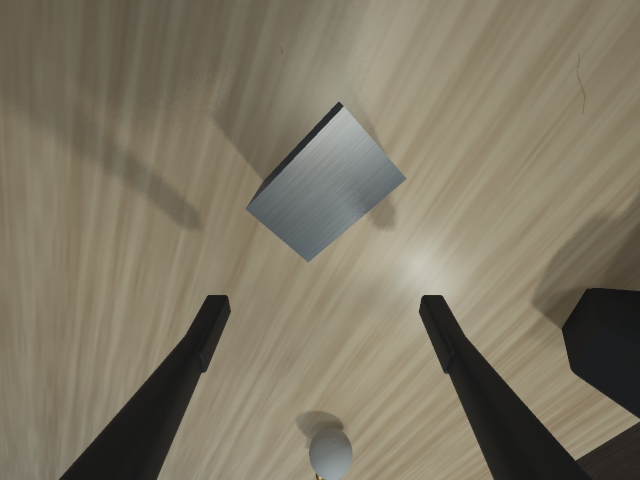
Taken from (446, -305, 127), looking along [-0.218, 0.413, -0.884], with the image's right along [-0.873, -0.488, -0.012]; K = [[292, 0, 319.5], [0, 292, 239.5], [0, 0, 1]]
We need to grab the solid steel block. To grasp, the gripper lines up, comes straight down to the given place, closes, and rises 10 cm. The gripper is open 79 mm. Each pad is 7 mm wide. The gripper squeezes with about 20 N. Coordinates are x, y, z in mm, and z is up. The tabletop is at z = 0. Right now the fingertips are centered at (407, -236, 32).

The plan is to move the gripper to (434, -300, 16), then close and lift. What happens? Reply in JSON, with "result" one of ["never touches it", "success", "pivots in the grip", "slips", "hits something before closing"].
{"result": "slips"}

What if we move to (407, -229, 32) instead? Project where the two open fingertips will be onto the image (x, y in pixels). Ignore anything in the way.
(224, 314) and (409, 314)

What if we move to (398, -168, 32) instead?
(197, 397) and (350, 398)

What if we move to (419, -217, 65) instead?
(148, 389) and (383, 391)
